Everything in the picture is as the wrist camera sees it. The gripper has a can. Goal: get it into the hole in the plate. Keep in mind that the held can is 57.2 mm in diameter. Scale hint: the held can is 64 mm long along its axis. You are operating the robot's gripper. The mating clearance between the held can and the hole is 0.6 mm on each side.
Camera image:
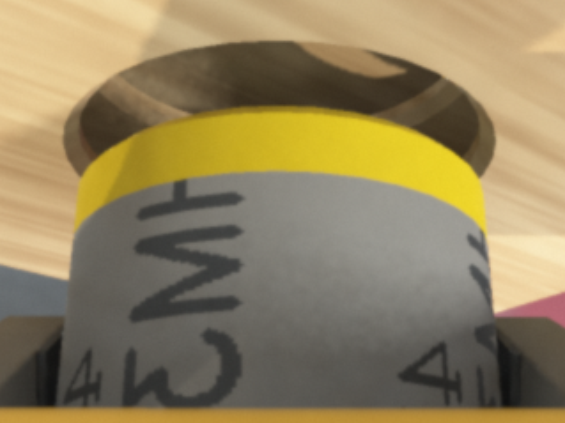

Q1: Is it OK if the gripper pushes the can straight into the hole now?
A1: Yes. It's lined up and straight, so push it straight in.
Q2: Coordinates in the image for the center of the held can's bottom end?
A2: (281, 197)
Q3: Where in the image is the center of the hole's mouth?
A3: (280, 158)
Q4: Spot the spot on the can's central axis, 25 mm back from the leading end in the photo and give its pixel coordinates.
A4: (280, 367)
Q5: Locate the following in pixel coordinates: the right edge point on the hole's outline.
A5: (478, 160)
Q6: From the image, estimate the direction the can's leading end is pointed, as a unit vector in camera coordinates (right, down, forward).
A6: [0.00, -0.91, 0.41]
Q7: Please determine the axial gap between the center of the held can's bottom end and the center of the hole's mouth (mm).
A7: 6 mm
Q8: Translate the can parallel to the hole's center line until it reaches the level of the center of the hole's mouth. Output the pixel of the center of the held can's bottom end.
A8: (281, 159)
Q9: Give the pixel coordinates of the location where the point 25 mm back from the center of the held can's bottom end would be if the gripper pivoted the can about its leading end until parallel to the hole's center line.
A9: (280, 367)
